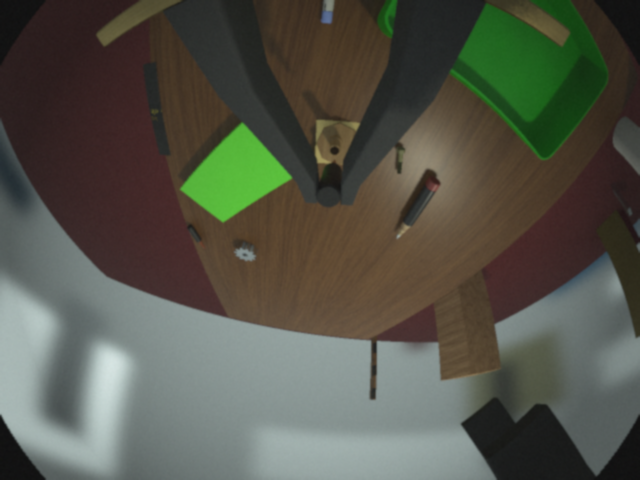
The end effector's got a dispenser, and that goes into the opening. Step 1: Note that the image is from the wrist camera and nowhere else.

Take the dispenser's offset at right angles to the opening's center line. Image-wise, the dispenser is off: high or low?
Low
